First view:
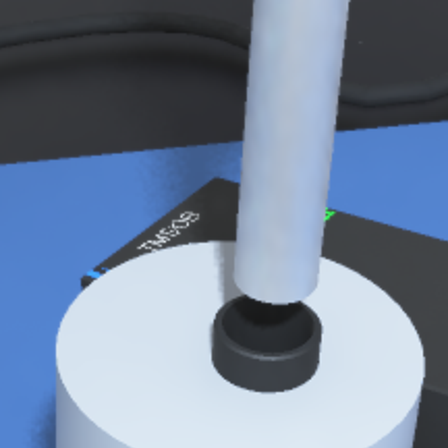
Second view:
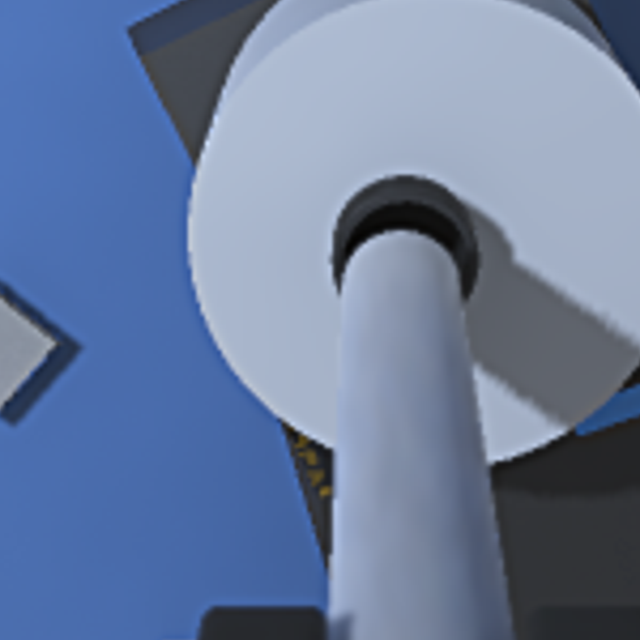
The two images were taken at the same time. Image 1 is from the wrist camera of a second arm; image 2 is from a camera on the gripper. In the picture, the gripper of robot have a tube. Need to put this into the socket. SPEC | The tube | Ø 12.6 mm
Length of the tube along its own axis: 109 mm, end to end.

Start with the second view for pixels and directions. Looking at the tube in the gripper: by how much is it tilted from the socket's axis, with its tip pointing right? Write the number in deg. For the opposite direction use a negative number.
0

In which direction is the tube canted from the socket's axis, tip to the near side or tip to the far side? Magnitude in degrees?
0 degrees

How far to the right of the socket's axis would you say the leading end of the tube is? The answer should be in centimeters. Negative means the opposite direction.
-0.07
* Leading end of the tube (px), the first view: (275, 277)
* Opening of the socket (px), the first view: (268, 323)
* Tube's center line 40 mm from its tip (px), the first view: (297, 45)
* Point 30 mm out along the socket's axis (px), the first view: (283, 160)
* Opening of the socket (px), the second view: (405, 262)
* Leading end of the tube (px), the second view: (401, 288)
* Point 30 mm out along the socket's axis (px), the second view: (411, 351)
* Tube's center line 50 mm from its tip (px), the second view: (411, 469)
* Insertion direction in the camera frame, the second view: [-0.03, -0.14, 0.99]
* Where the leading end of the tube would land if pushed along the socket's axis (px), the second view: (399, 263)
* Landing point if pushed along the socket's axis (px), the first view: (271, 325)
